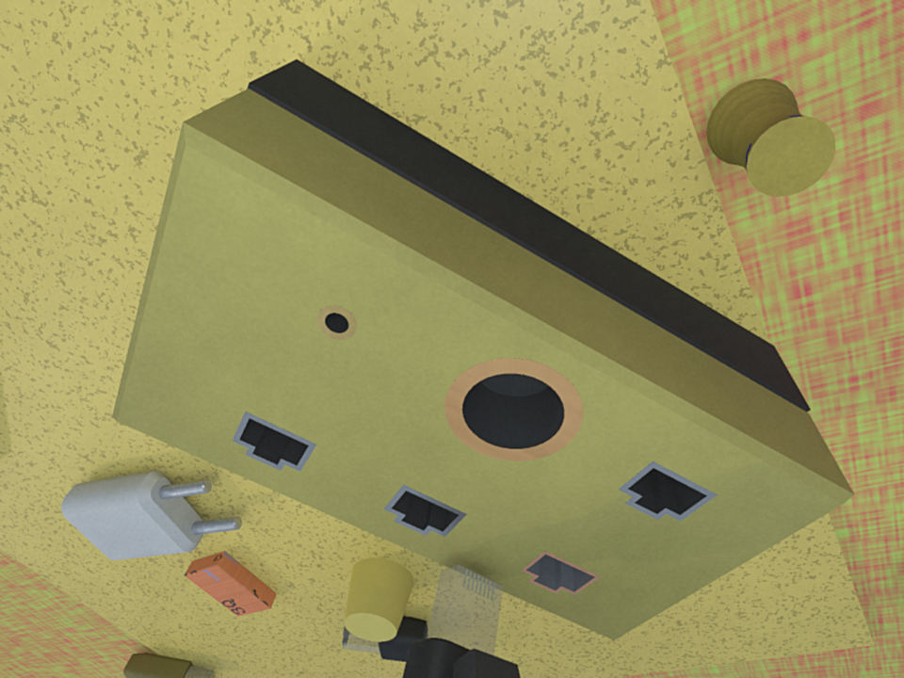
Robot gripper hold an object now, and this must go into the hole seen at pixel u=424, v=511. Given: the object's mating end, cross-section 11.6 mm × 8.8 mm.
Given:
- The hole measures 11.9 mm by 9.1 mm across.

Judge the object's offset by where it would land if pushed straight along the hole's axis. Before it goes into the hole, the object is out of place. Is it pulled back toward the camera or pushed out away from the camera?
Pushed out
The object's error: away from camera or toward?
Away from the camera.
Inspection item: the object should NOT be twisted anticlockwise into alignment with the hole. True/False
False
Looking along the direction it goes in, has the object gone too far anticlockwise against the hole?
No
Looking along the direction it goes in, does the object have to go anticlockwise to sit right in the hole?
Yes
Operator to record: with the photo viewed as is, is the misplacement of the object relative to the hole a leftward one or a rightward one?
Rightward
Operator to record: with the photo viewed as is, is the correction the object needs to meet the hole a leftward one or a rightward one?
Leftward
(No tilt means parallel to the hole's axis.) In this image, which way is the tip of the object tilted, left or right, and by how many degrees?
Right, 3 degrees
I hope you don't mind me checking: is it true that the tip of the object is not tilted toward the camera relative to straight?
No
